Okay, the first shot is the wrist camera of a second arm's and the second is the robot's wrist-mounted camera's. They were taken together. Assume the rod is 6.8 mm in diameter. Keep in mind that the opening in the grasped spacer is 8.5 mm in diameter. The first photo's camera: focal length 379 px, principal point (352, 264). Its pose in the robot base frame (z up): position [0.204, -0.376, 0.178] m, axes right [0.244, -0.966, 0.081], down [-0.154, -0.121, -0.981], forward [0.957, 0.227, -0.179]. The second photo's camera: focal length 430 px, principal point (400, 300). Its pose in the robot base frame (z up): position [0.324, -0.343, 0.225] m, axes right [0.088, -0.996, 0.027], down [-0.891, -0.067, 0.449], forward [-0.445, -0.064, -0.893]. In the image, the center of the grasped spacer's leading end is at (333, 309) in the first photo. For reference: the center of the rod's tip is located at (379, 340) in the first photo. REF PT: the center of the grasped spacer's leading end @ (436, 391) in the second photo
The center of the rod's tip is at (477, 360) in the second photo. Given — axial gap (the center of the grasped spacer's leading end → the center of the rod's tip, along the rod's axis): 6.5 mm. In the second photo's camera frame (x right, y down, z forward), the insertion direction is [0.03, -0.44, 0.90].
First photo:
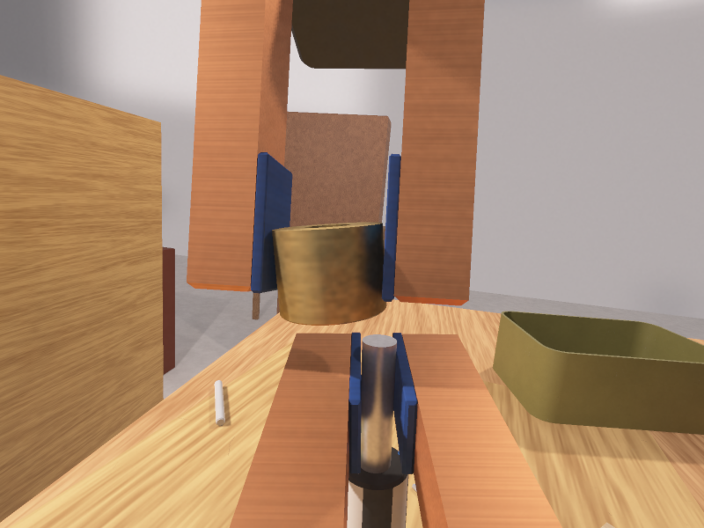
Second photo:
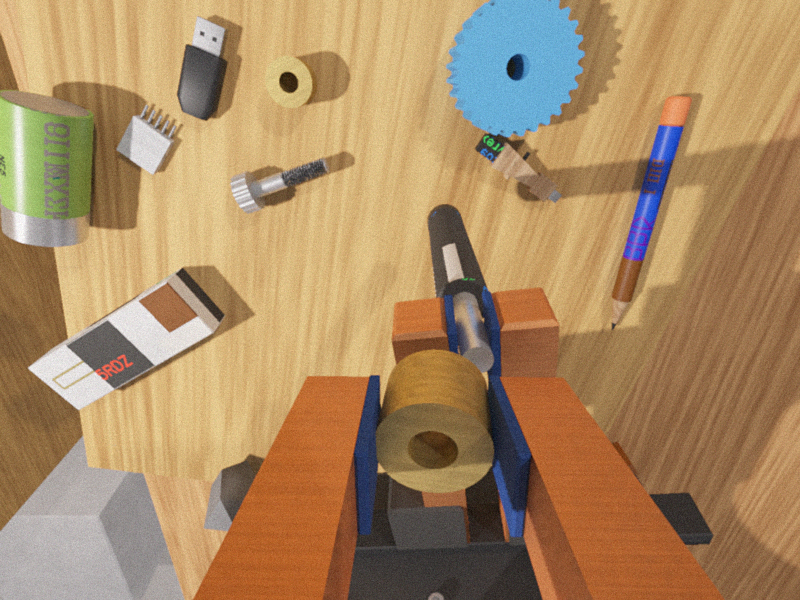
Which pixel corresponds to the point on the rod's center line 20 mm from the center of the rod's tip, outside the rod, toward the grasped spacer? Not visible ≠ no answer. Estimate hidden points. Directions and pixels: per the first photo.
(383, 238)
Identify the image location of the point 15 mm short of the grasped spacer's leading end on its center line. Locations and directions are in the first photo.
(327, 229)
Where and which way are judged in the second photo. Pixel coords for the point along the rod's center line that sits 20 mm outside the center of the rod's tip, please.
(493, 428)
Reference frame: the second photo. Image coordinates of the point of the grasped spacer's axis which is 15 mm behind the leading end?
(432, 447)
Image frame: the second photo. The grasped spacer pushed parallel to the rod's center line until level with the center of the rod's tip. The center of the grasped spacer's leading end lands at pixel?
(435, 372)
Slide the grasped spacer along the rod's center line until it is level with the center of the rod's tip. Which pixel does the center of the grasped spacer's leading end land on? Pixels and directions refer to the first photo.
(332, 342)
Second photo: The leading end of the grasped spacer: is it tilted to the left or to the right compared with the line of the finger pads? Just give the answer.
right
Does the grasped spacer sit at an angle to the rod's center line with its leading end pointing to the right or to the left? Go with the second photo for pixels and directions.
right
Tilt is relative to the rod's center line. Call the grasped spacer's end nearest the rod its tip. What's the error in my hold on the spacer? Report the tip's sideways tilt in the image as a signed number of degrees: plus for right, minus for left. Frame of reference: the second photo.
5°
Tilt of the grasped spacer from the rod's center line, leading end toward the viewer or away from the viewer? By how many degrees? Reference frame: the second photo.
away, 1°
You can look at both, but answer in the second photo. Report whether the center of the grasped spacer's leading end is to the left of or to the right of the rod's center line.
left
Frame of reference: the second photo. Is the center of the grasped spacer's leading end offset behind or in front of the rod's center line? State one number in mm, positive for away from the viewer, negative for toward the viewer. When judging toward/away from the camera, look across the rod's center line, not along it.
1.4
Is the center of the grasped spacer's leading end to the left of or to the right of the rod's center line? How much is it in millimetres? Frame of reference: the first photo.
left, 9.0 mm
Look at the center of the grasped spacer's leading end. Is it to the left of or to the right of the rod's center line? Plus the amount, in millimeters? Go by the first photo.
left, 9.0 mm
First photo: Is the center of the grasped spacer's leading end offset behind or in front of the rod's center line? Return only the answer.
in front
